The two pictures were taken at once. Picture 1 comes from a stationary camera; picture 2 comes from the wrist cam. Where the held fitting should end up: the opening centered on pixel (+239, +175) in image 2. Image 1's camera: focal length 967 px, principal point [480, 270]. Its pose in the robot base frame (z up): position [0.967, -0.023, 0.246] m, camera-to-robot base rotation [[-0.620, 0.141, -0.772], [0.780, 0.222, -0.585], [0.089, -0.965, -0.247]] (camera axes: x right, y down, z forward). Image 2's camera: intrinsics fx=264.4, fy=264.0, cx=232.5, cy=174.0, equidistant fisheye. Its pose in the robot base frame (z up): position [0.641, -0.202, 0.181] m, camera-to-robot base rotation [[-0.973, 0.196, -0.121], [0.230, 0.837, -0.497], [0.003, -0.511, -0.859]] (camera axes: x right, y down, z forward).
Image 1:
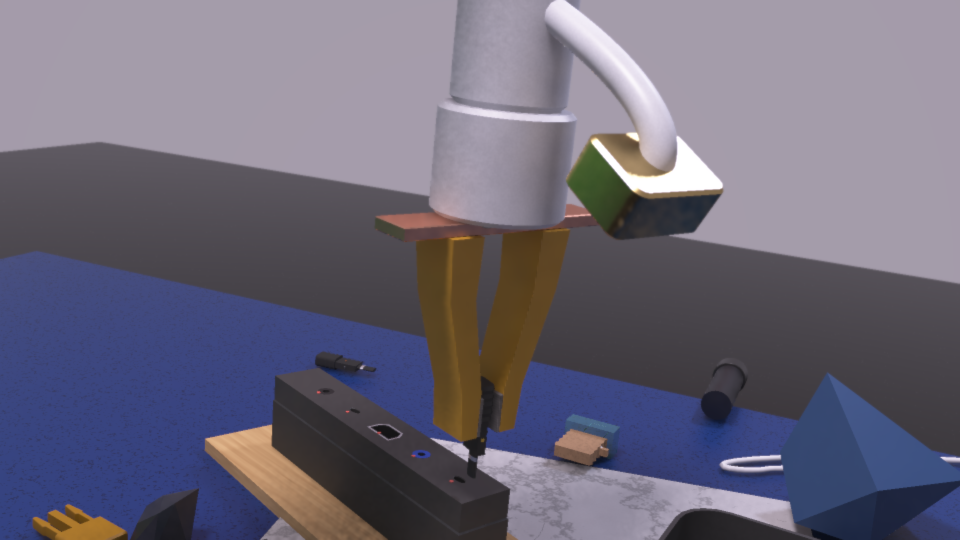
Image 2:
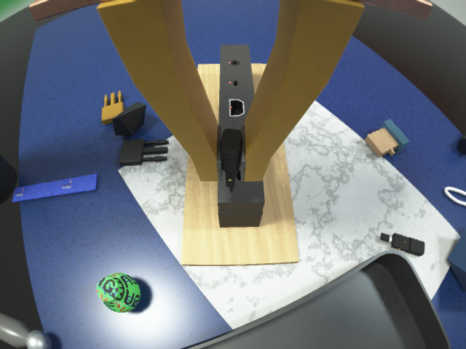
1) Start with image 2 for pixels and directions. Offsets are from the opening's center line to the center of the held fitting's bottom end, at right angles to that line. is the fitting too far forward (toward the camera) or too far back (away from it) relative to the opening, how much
too far forward, 14.9 mm
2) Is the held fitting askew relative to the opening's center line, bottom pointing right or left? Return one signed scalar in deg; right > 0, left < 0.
0
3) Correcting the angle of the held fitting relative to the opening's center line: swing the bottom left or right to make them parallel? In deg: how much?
0°
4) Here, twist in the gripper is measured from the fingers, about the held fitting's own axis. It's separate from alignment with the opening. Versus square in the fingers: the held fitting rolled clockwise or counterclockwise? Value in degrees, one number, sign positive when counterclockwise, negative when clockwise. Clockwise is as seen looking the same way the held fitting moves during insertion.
-7
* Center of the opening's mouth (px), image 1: [459, 479]
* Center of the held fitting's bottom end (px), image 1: [471, 475]
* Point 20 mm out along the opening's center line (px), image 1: [462, 442]
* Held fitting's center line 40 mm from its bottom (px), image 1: [479, 398]
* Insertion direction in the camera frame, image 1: [-0.09, 0.96, 0.25]
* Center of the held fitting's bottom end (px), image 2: [231, 187]
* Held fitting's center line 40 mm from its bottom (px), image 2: [231, 150]
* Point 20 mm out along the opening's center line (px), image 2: [240, 158]
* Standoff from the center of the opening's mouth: 0.99 cm
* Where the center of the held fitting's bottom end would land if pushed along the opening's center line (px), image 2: [231, 194]
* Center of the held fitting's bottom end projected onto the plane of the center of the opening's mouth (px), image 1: [469, 494]
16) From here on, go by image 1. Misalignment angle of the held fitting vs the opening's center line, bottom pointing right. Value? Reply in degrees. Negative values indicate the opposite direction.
0
